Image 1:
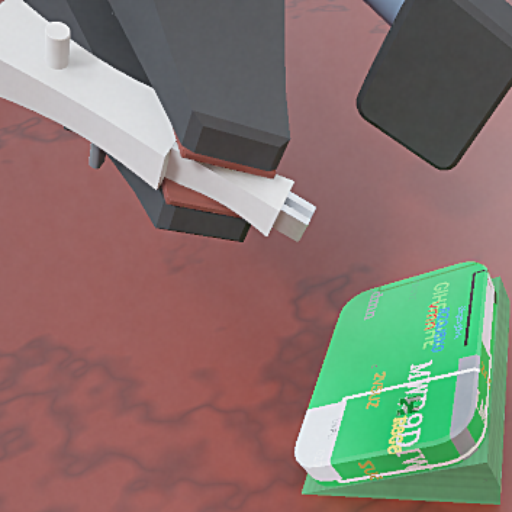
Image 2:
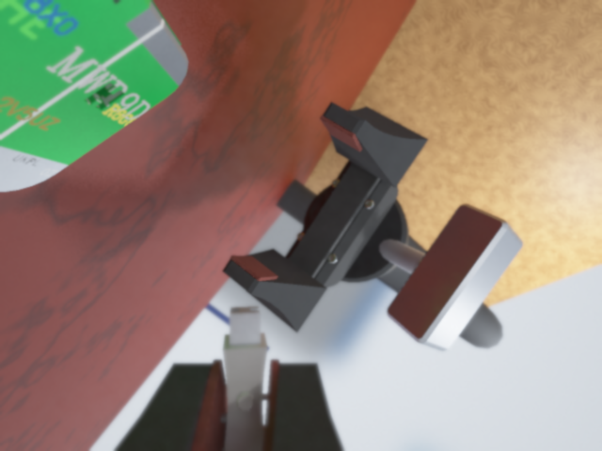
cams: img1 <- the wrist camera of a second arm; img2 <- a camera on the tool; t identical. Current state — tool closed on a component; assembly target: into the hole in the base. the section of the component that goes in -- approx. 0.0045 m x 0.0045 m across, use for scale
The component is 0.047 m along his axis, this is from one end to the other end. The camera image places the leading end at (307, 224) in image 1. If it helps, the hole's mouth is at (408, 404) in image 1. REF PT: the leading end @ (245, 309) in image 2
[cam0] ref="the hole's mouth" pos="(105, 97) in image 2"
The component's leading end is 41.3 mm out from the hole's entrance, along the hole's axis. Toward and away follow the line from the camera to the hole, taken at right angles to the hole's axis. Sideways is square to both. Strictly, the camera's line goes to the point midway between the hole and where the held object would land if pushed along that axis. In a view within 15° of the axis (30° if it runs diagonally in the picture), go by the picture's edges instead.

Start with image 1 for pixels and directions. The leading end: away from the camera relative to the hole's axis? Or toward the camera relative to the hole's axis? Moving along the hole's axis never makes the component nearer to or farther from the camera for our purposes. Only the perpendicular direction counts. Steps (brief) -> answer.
Image 1: leading end at (307, 224), hole at (408, 404)
Image 2: leading end at (245, 309), hole at (105, 97)
Let g be the gap along the axis, d the offset away from image 1's camera, and s the offset to the right in image 1
s ≈ 1.4 mm
In image 1 it looks 34.1 mm out along the axis: 0.78 g + 0.62 d = 34.1
In image 2 it looks 34.1 mm out along the axis: 0.86 g - 0.37 d - 0.34 s = 34.1
Solving: g = 41.4 mm, d = 2.9 mm
=> away
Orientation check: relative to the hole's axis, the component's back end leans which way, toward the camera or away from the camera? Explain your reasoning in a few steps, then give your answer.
If it were straight, the component would be seen about 70° from end-on
It's seen about 88° from end-on
Its back end leans 88 - 70 = 18° away from the camera, so its leading end points toward the camera
=> away
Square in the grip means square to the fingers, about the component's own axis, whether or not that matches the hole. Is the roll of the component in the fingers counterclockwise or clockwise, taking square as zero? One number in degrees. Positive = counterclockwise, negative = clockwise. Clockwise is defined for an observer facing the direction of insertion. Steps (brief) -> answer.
Across its leading end, its midline runs from (302, 233) to (312, 216)
Square in the fingers, that would run from (301, 234) to (312, 214)
So it's rolled about 9° clockwise
=> -9
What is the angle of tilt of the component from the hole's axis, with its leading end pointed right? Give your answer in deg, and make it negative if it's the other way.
30
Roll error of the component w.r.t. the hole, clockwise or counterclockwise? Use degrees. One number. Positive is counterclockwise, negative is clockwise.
-9
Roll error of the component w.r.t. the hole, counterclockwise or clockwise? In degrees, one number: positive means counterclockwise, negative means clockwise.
-9
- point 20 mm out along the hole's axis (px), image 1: (364, 333)
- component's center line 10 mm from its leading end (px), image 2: (245, 374)
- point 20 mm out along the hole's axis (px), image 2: (174, 197)
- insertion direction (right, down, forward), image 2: [-0.57, -0.82, 0.01]
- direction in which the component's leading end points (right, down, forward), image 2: [0.00, -1.00, 0.00]
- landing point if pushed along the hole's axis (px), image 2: (94, 90)
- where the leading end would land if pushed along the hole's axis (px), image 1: (410, 394)
